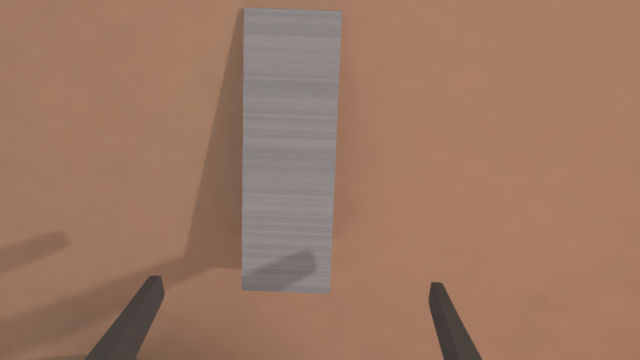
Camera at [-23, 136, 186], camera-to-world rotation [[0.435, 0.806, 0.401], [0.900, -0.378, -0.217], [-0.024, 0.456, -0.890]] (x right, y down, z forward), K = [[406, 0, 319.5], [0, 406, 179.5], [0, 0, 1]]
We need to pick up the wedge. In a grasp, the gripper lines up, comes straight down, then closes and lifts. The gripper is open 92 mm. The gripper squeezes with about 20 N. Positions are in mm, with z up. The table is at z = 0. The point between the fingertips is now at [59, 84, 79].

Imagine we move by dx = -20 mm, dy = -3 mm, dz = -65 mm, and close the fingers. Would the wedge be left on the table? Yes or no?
No

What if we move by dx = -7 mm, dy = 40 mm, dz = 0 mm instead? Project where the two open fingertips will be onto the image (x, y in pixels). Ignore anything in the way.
[252, 228] and [544, 235]

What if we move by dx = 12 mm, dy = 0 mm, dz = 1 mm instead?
[181, 311] and [442, 318]

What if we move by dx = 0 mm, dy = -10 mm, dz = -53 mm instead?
[187, 213] and [385, 217]
